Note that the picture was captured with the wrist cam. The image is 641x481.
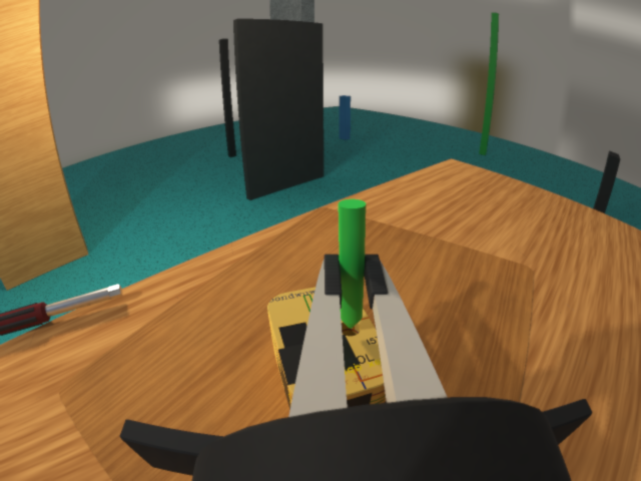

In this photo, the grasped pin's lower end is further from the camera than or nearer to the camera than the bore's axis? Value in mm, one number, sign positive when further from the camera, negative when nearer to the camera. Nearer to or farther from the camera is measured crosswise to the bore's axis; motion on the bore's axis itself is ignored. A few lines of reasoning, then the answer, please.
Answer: Tip at (350, 326), bore at (349, 328)
Gap along the axis ≈ 4.8 mm
Pushed straight in, it lands at (350, 333)
Its miss has a component of 4.8 px nearer to the camera
Scale that way ≈ 1.47 px/mm
Offset = 4.8 / 1.47 = 3.3 mm
Answer: -3.3
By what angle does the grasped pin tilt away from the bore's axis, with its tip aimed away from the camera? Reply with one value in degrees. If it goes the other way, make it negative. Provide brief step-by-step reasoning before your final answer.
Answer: If it were straight, the grasped pin would be seen about 44° from end-on
It's seen about 48° from end-on
Its upper end leans 48 - 44 = 4° further from the camera, so its tip points nearer to the camera
Answer: -4
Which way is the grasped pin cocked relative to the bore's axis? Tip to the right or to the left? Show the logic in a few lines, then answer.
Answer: Tip at (350, 326)
50 mm back along its center line: (352, 230)
If it were straight, that would be at (356, 234)
The difference has a component of 4.9 px to the left
At about 2.56 px/mm, that's 4.9 / 2.56 = 1.9 mm
Its upper end leans asin(1.9 / 50) = 2° that way, so its tip points to the right
Answer: right
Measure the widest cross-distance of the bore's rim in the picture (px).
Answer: 22 px
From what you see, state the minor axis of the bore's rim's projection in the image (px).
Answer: 16 px
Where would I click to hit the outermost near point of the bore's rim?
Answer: (349, 336)
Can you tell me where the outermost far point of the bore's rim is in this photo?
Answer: (350, 320)
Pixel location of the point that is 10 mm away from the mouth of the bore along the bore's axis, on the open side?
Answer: (350, 313)
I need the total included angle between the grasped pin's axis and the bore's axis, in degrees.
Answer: 5°
